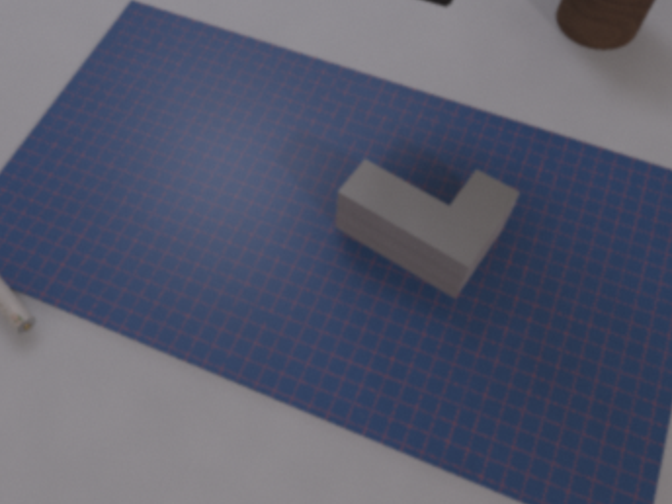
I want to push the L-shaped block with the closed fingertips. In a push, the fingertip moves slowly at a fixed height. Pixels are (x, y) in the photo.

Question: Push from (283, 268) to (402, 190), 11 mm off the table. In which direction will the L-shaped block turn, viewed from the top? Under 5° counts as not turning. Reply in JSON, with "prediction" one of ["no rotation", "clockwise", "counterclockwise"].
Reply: {"prediction": "clockwise"}
